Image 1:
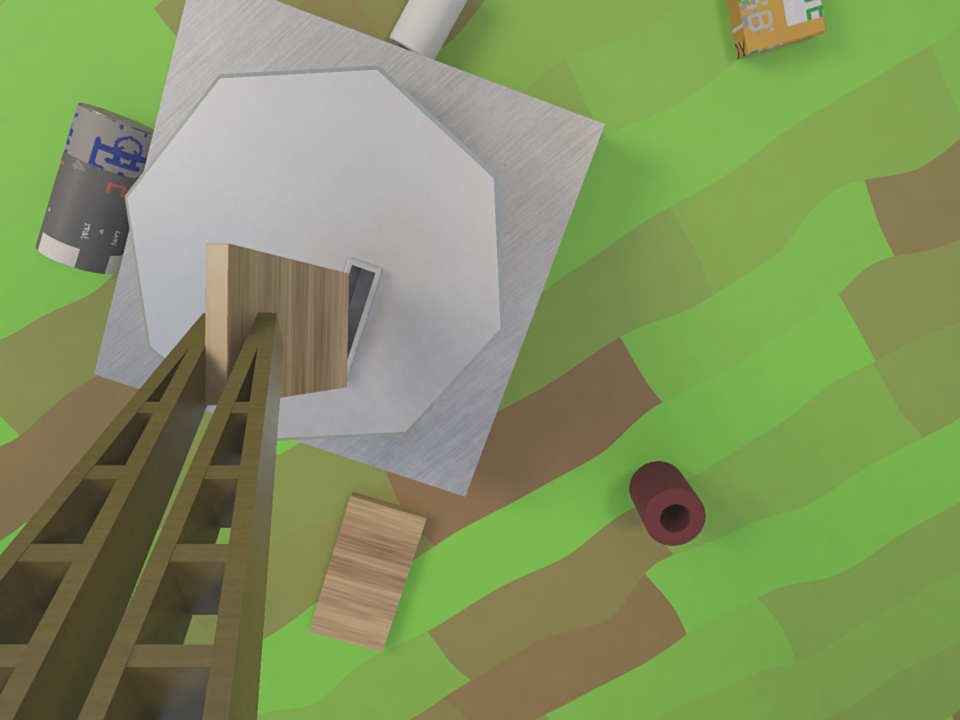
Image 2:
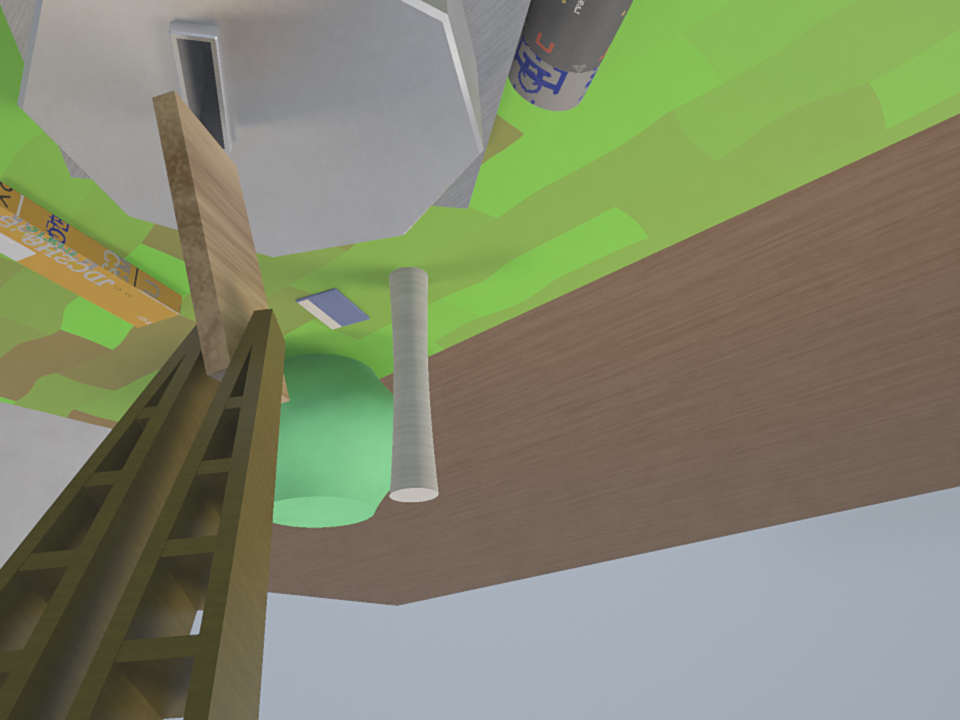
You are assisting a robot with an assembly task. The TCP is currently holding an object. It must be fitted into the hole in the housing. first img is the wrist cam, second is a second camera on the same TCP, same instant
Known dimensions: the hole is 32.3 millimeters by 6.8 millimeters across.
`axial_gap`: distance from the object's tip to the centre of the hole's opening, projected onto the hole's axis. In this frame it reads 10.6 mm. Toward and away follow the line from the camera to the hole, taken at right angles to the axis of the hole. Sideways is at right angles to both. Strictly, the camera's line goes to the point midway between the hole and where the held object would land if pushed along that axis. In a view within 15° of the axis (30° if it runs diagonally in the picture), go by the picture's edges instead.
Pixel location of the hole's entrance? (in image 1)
[346, 323]
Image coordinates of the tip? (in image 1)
[339, 330]
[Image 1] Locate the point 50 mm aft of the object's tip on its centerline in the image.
[245, 326]
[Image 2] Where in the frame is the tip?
[197, 133]
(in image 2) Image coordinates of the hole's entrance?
[202, 98]
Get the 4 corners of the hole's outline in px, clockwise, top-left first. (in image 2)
[176, 38], [210, 42], [224, 148], [195, 146]
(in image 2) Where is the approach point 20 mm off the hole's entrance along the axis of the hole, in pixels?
[193, 166]
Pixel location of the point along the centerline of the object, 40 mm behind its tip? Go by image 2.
[232, 296]
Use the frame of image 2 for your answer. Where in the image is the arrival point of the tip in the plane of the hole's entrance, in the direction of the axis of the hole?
[202, 98]
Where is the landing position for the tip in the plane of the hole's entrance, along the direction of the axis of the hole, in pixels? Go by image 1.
[346, 323]
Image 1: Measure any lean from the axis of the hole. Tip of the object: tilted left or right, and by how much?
Right by 11°
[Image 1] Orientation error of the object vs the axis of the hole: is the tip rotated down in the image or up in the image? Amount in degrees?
Down, 11°
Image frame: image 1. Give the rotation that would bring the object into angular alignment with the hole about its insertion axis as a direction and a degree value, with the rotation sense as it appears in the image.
clockwise 20 deg
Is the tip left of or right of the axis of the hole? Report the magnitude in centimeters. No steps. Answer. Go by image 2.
0.0 cm
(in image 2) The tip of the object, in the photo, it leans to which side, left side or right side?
left
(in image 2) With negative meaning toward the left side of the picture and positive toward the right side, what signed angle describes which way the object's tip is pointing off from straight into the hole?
-16°
